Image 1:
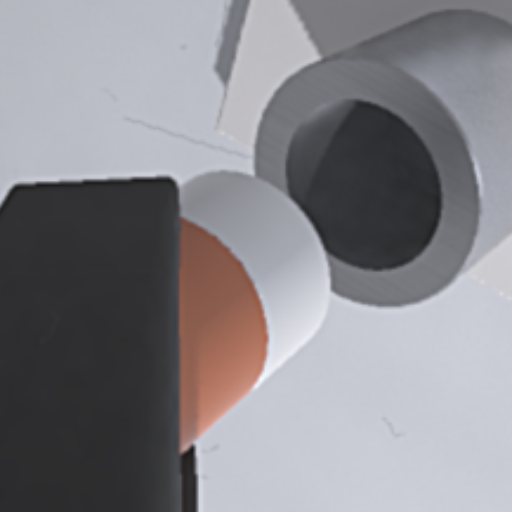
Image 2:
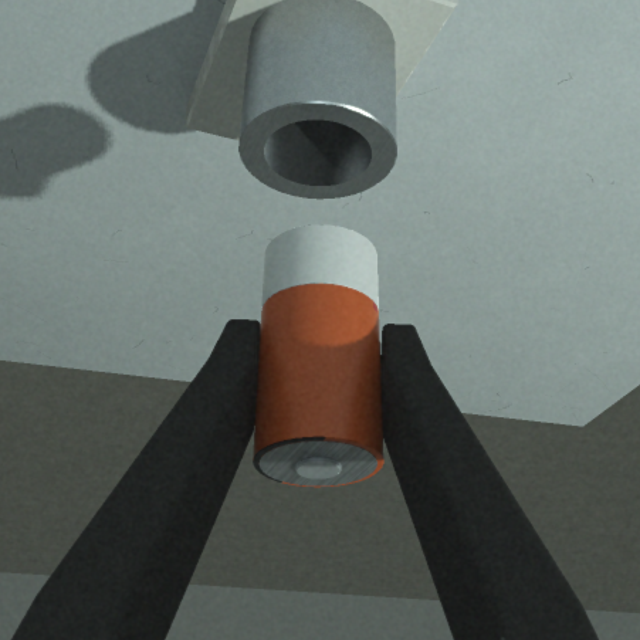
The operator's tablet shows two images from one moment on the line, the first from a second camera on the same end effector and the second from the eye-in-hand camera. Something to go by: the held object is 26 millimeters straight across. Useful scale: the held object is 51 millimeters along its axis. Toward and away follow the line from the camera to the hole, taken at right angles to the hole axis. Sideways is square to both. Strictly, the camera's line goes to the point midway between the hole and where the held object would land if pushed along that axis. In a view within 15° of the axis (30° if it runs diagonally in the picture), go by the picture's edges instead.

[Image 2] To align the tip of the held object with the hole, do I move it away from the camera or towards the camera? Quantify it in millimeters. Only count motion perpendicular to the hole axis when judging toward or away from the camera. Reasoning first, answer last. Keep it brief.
Image 2: leading end at (321, 256), hole at (318, 154)
Image 1: leading end at (243, 263), hole at (361, 186)
Let g be the gap along the axis, d the offset away from image 2's camera, and s the offset to the right in image 2
s ≈ 1.6 mm
In image 2 it looks 23.4 mm out along the axis: 0.79 g + 0.61 d = 23.4
In image 1 it looks 0.5 mm across the axis (down is positive): -0.6 d + 0.8 s = 0.5
Solving: g = 28.6 mm, d = 1.3 mm
Answer: 1.3 mm towards

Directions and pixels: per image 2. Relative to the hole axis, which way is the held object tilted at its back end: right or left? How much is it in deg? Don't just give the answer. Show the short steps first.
Leading end at (321, 256)
50 mm back along its center line: (318, 464)
If it were straight, that would be at (313, 469)
The difference has a component of 4.7 px right
At about 5.02 px/mm, that's 4.7 / 5.02 = 0.9 mm
Its back end leans asin(0.9 / 50) = 1° that way, so its leading end points left
Answer: 1 degree right

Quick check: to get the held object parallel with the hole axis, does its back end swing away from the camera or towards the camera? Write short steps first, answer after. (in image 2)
If it were straight, the held object would be seen about 59° from end-on
It's seen about 56° from end-on
Its back end leans 59 - 56 = 3° towards the camera, so its leading end points away from the camera
Answer: away

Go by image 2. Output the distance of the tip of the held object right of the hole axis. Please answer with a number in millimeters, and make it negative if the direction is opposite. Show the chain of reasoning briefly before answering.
Leading end at (321, 256), hole at (318, 154)
Gap along the axis ≈ 28.6 mm
Pushed straight in, it lands at (324, 158)
Its miss has a component of 6.6 px right
Scale that way ≈ 4.05 px/mm
Offset = 6.6 / 4.05 = 1.6 mm
Answer: +1.6
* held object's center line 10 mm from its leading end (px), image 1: (201, 294)
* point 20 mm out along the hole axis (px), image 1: (287, 232)
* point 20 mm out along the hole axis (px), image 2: (315, 222)
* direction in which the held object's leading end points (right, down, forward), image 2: [-0.02, -0.81, 0.59]
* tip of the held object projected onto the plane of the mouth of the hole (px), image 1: (353, 195)
